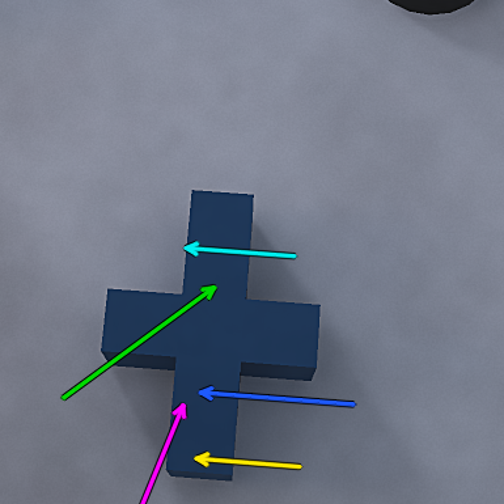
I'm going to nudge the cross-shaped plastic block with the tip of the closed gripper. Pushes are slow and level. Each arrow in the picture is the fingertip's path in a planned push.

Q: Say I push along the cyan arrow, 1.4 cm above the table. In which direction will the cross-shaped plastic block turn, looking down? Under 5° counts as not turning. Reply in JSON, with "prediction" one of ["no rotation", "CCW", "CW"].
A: {"prediction": "CCW"}

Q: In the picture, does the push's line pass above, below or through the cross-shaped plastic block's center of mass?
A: Above it

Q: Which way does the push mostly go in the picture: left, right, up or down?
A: left

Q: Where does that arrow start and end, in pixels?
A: From (294, 256) to (186, 248)
